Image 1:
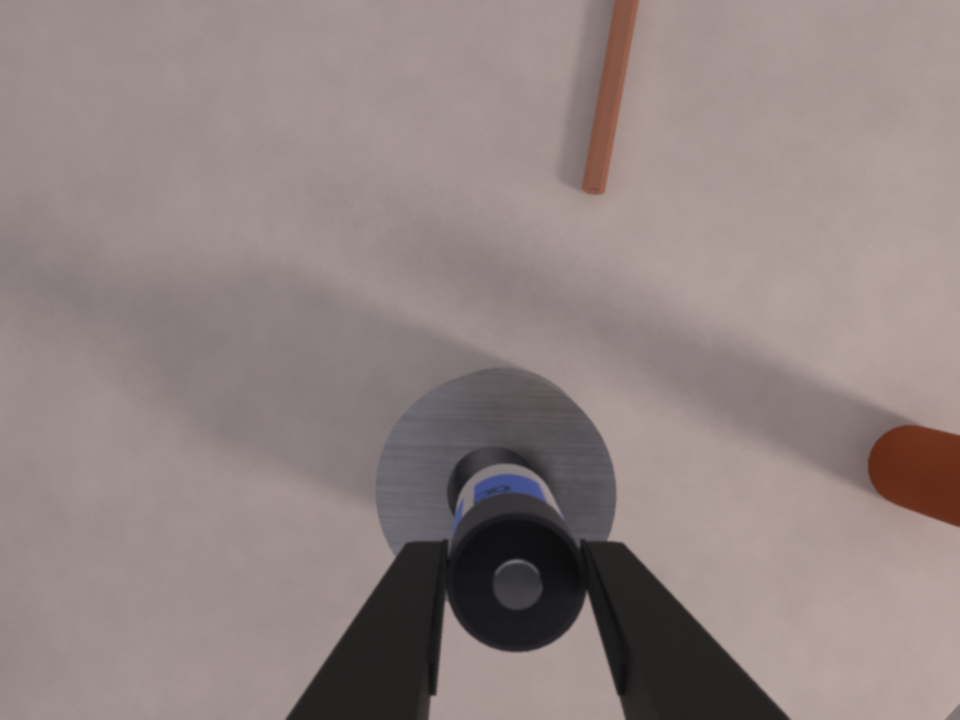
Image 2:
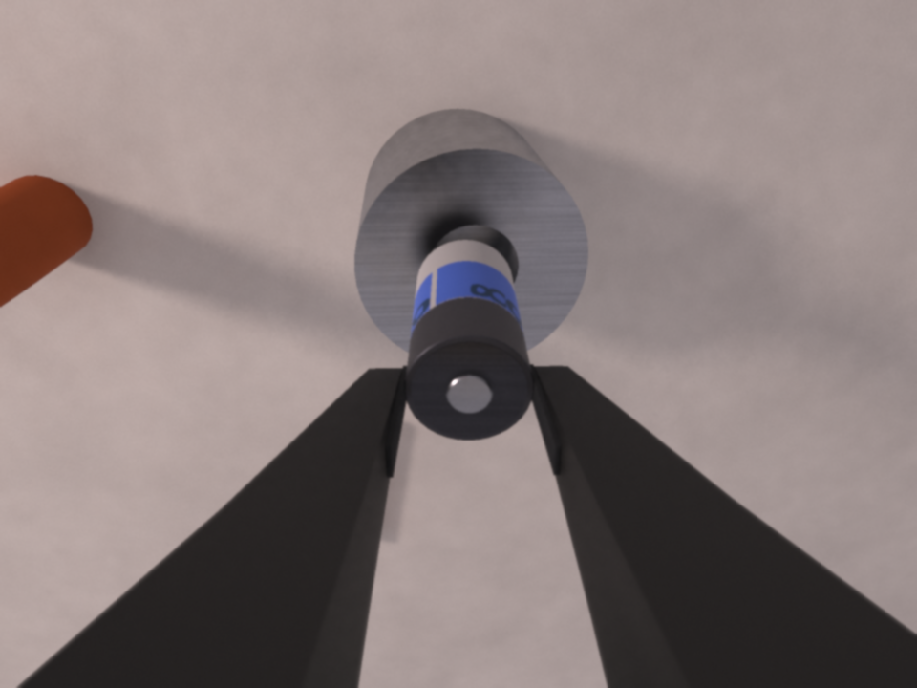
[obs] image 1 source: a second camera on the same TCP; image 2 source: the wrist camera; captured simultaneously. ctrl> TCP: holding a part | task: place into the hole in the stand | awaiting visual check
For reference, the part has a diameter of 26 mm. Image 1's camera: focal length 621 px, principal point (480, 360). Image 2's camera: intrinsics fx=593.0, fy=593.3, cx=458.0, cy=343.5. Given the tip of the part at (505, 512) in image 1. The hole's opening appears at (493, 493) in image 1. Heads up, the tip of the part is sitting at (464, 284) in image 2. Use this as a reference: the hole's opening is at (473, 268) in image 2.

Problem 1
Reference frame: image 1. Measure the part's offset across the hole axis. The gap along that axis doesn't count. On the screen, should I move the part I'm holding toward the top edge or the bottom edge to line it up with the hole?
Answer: top

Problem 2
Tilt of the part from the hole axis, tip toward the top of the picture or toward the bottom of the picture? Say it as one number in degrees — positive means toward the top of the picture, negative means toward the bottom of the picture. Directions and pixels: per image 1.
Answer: 0

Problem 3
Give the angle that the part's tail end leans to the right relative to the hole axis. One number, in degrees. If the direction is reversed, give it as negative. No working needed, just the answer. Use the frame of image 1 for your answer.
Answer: 4
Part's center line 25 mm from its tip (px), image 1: (510, 541)
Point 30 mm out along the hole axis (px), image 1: (486, 521)
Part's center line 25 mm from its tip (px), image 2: (466, 330)
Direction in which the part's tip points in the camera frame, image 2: [-0.01, -0.52, 0.86]
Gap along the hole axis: 14.4 mm
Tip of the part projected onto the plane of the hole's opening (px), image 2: (460, 263)
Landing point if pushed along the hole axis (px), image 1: (507, 499)
